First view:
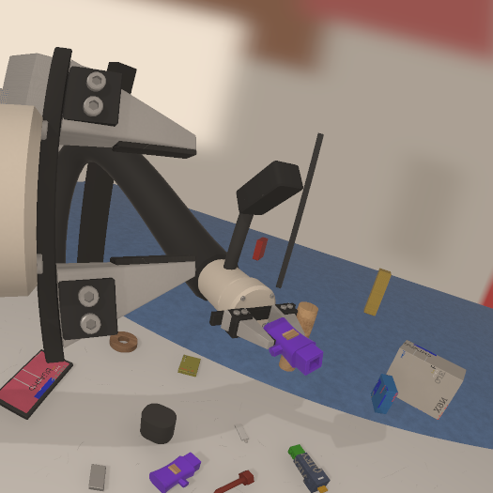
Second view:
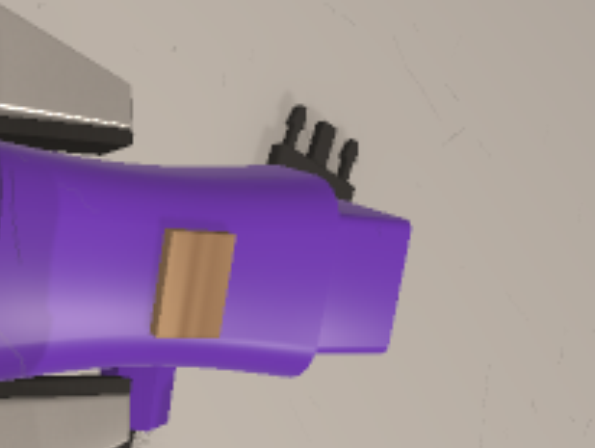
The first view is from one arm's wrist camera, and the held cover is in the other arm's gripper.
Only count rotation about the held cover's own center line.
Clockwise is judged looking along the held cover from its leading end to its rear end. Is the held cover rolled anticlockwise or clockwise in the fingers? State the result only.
Anticlockwise
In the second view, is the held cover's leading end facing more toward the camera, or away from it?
Away
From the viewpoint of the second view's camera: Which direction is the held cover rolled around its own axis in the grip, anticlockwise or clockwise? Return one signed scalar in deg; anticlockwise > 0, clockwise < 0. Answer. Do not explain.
-16
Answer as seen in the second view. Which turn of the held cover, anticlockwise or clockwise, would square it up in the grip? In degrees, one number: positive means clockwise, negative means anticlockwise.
-16
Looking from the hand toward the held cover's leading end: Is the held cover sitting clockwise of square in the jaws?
Yes
